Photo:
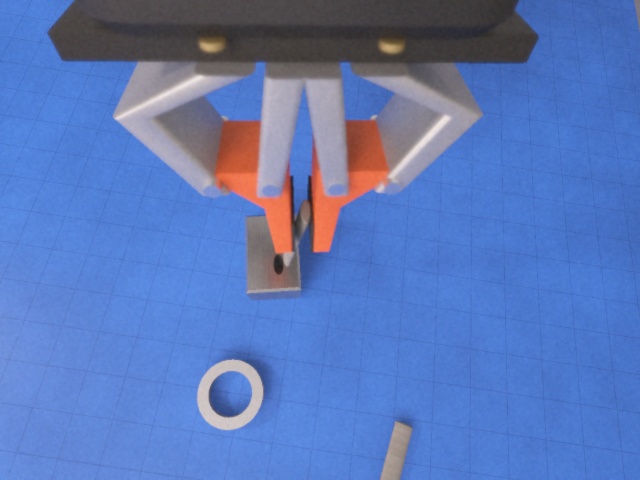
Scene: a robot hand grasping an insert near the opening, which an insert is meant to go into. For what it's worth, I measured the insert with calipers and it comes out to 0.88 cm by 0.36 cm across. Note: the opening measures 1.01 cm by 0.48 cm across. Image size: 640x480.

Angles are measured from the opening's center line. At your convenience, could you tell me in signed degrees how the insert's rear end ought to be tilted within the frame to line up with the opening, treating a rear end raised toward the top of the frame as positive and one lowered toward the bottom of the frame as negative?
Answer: -2°

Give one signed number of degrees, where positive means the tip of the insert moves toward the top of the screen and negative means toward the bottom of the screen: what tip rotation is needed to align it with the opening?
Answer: 2

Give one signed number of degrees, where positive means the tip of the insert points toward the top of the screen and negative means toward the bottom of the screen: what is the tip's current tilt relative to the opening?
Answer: -2

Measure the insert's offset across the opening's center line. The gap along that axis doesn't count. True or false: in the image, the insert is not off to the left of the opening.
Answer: True

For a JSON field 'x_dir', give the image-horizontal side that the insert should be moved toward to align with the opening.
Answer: left

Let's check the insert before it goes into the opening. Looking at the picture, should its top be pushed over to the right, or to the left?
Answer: Left
